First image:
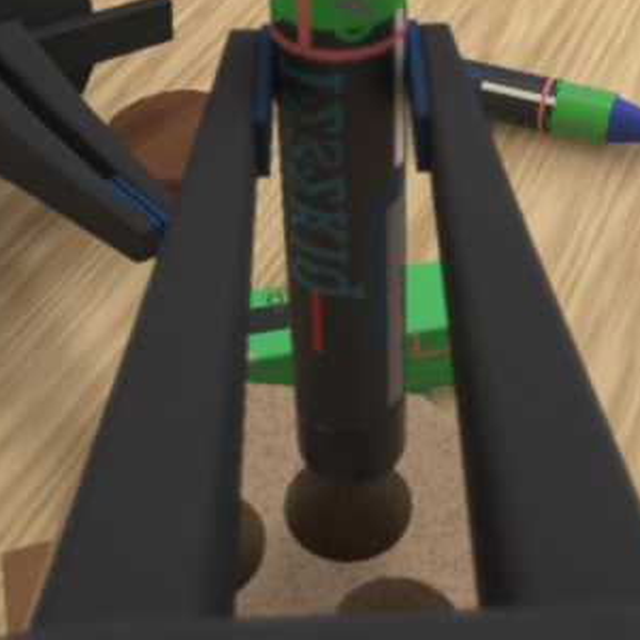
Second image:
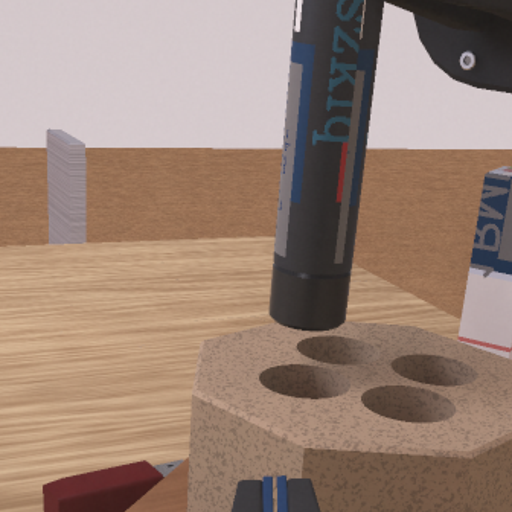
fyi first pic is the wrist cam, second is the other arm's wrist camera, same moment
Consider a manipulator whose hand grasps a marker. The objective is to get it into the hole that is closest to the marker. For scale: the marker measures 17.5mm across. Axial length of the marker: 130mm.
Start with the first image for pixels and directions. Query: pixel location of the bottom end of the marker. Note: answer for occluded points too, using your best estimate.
(351,442)

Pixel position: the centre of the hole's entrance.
(348,504)

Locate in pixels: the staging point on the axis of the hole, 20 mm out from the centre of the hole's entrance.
(346,422)

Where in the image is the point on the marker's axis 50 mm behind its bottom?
(344,200)

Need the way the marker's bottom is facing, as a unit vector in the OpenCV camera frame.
[0.02, 0.86, 0.51]

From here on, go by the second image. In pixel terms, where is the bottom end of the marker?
(306,319)

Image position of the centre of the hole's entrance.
(304,380)

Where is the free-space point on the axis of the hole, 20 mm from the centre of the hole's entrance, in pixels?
(312,297)

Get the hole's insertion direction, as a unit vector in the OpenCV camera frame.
[-0.08, 0.90, 0.44]

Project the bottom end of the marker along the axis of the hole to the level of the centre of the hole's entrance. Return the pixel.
(301,380)

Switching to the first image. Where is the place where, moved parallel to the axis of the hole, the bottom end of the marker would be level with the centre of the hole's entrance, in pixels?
(352,502)

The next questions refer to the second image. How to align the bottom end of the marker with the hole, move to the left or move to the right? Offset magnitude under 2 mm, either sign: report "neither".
neither
